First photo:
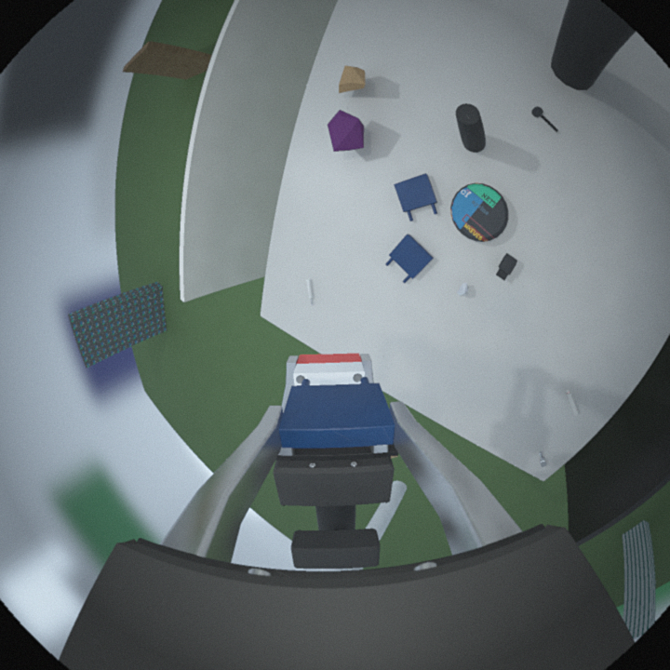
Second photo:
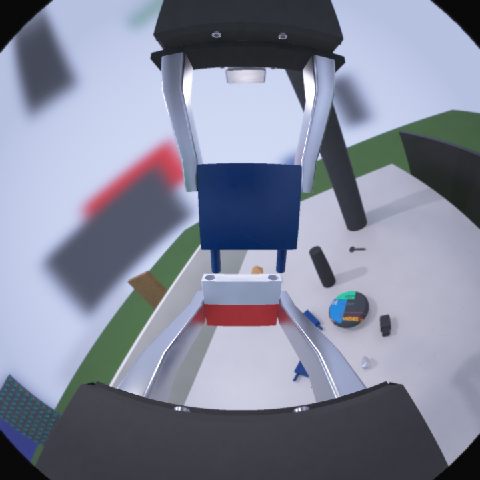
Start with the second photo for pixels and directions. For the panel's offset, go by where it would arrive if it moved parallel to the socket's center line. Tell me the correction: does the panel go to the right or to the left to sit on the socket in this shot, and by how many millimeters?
To the left, 4 millimeters
